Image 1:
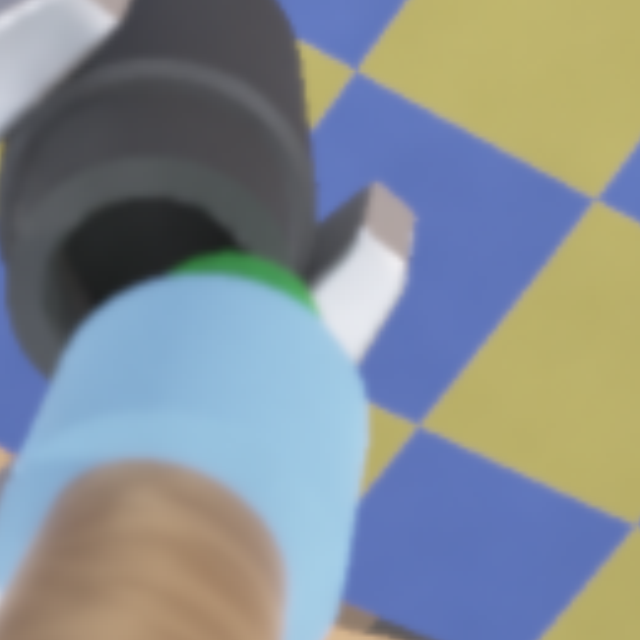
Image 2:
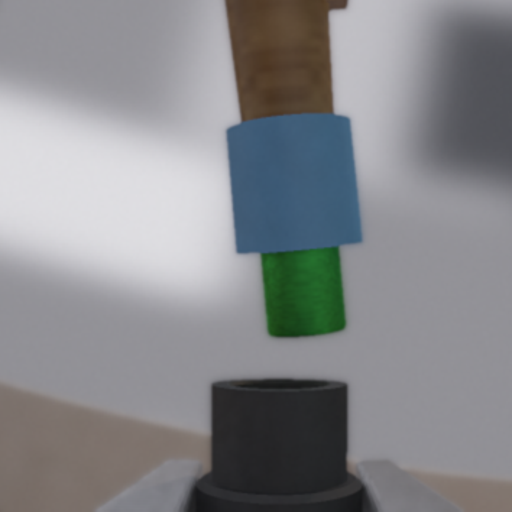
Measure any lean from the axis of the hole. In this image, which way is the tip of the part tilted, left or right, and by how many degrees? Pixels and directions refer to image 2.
Right, 5 degrees

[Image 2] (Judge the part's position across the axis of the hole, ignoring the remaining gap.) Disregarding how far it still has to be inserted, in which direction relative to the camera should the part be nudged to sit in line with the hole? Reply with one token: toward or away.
toward

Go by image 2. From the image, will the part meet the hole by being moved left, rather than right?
Yes

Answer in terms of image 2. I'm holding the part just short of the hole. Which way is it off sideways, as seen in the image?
Right.

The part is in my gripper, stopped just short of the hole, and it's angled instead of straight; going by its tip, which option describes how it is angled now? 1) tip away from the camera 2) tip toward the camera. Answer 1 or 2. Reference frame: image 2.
1

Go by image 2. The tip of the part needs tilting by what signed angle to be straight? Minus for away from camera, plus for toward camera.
+5°
